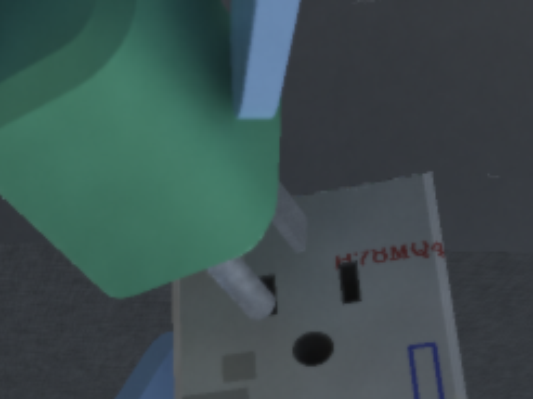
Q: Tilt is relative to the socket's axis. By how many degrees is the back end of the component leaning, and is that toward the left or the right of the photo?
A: 19.8°, toward the left.
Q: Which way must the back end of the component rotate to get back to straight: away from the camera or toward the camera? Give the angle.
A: Toward the camera, 6.6°
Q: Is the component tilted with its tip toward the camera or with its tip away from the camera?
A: It's tilted 6.6° with its tip toward the camera.
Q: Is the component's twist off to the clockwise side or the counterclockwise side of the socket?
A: clockwise
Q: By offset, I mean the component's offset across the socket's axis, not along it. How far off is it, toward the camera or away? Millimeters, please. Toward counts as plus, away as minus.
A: -6 mm
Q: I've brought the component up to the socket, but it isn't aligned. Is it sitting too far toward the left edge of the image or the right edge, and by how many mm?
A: The left edge, 6 mm
